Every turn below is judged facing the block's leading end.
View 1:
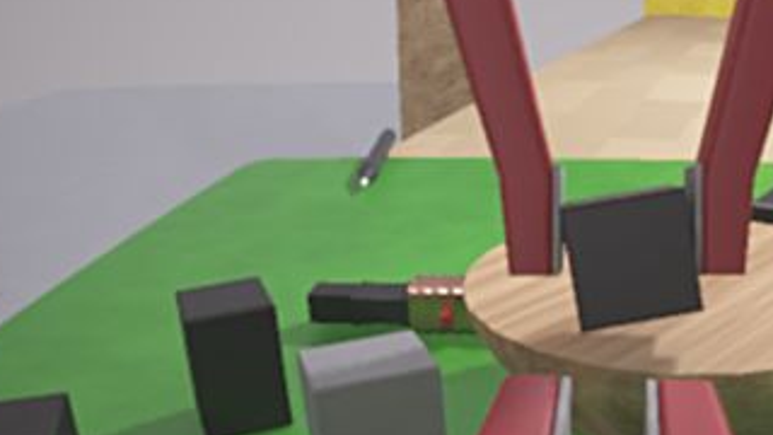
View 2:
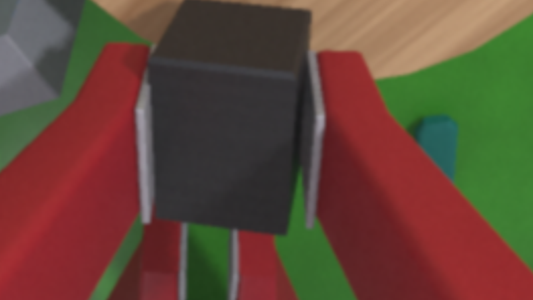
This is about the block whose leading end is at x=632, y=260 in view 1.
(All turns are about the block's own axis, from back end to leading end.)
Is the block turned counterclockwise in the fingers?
Yes
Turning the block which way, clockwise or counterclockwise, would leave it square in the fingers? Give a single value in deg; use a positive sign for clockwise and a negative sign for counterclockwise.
10
